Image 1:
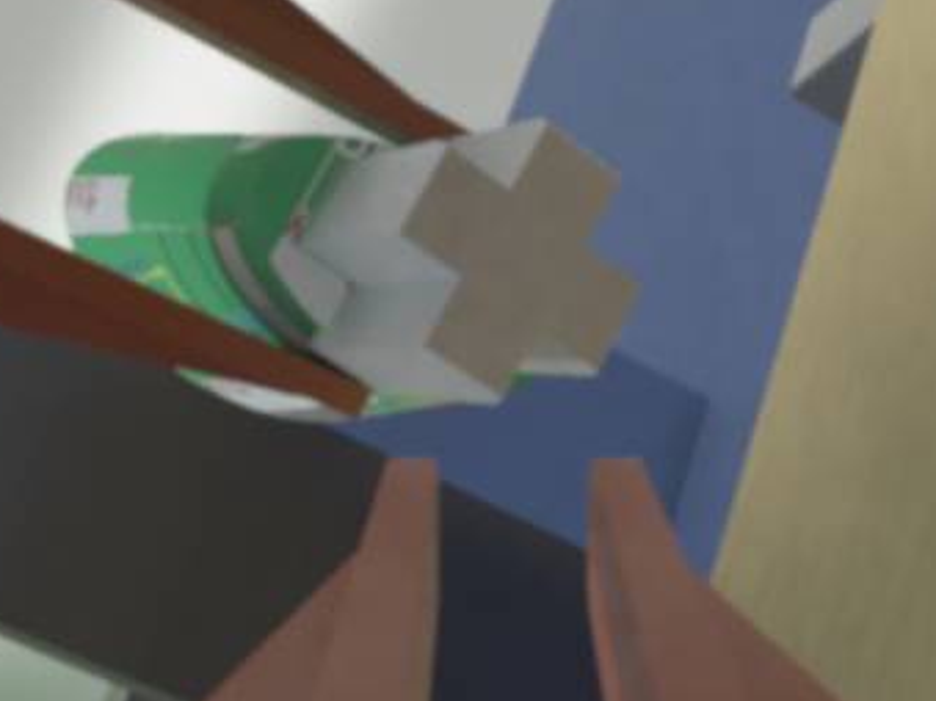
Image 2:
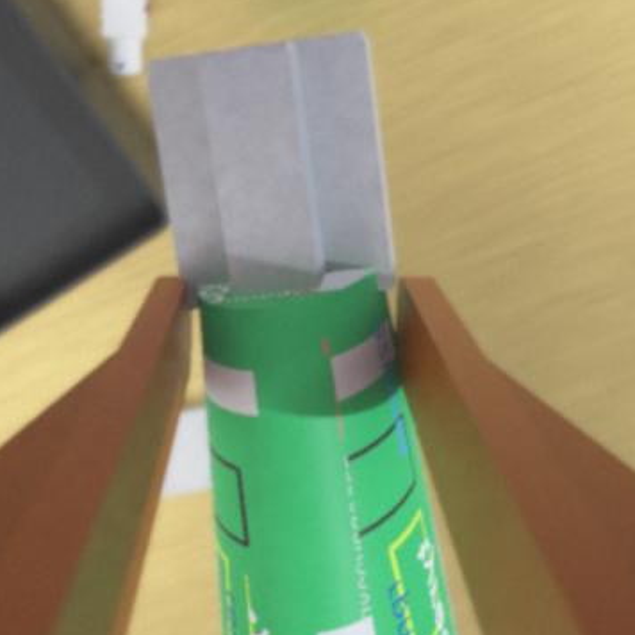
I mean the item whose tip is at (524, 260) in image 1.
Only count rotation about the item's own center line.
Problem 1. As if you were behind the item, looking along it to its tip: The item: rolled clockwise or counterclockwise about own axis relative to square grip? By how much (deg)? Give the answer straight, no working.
Counterclockwise, 7.4 deg
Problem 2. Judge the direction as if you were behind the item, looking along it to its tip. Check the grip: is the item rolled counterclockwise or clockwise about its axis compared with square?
Counterclockwise
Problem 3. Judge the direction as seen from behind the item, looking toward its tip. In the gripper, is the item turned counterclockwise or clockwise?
Counterclockwise
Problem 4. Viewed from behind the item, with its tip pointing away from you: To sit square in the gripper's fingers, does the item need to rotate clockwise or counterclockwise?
Clockwise
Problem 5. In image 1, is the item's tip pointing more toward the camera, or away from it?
Toward
